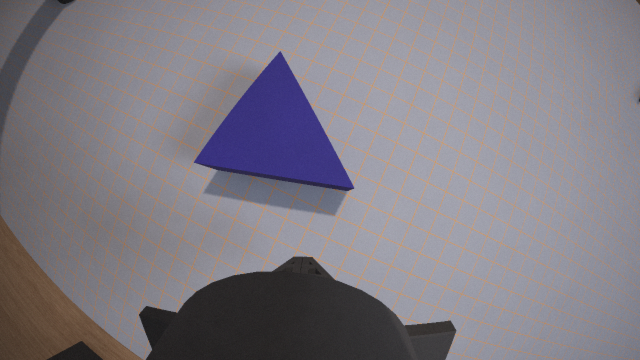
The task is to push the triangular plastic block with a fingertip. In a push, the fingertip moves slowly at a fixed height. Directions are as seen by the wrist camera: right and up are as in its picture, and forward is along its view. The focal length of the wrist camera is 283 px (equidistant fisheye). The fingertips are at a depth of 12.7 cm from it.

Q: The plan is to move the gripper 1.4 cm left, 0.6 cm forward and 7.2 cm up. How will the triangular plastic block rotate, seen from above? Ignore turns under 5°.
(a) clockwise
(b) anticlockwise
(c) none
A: b

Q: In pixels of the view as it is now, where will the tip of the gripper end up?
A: [275, 112]

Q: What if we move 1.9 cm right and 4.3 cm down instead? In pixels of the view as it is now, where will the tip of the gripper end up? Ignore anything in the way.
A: [341, 342]

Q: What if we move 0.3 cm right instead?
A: [309, 264]

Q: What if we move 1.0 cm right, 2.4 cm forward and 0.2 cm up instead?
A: [324, 248]

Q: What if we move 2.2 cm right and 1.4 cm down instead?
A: [348, 292]
